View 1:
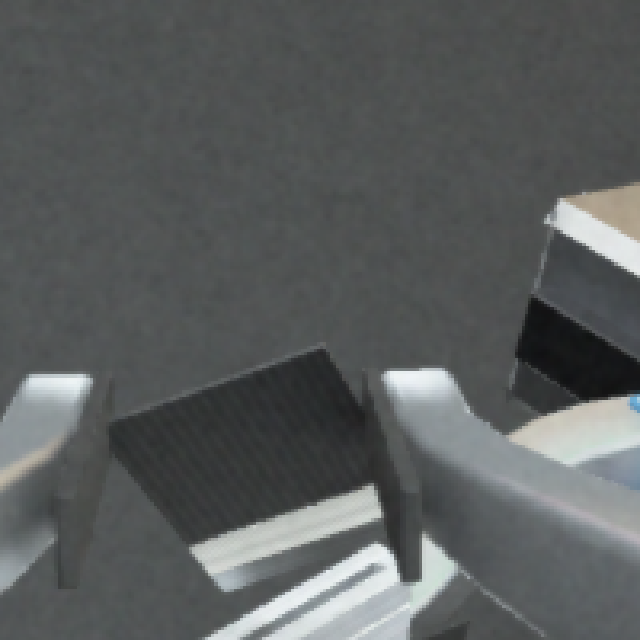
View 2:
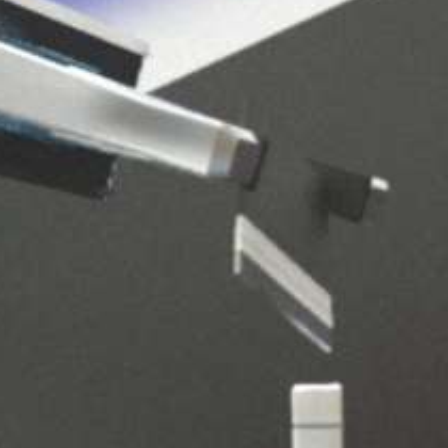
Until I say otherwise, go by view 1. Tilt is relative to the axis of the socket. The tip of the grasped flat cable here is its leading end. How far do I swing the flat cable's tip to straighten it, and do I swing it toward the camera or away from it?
17.3°, toward the camera
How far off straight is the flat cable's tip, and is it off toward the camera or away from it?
17.3°, away from the camera
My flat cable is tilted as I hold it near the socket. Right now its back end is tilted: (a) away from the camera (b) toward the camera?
b
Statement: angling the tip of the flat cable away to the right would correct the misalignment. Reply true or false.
false
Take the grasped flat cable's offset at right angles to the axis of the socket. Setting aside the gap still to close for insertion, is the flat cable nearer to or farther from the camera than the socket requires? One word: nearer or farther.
nearer
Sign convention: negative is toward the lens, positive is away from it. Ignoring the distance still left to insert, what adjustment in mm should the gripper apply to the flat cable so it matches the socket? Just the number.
4
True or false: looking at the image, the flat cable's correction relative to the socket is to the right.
False
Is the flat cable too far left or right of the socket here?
right
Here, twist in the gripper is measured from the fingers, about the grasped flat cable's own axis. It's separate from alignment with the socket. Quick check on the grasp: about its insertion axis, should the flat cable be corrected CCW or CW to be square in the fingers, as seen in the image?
CW
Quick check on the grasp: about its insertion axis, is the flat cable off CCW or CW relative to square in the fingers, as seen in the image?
CCW
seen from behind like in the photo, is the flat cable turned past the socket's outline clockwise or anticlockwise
clockwise
